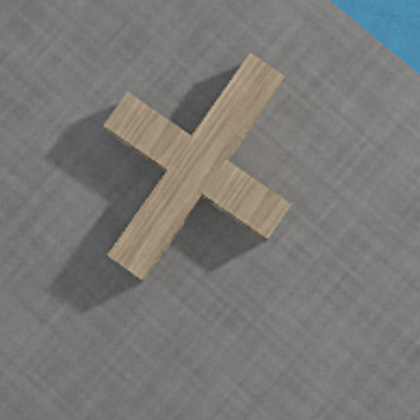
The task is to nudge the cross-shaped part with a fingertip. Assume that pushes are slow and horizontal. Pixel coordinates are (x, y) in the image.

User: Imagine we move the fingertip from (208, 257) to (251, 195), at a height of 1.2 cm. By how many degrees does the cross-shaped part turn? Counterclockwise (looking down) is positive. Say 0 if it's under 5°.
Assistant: 20
